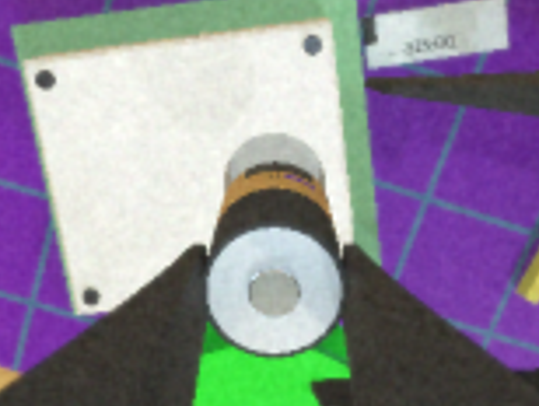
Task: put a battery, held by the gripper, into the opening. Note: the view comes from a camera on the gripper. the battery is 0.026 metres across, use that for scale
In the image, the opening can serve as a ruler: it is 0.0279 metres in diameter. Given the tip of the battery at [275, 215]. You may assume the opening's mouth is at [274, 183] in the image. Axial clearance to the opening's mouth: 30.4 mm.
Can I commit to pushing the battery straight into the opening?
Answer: Yes. It's lined up and straight, so slide it straight in.
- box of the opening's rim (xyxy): [223, 132, 325, 232]
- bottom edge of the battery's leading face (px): [275, 267]
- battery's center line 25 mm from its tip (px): [275, 248]
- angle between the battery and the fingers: 2 deg
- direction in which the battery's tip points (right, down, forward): [0.00, -0.29, 0.96]
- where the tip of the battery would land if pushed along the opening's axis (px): [276, 185]
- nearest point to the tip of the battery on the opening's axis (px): [273, 213]
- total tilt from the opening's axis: 0 deg
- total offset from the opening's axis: 0.7 mm
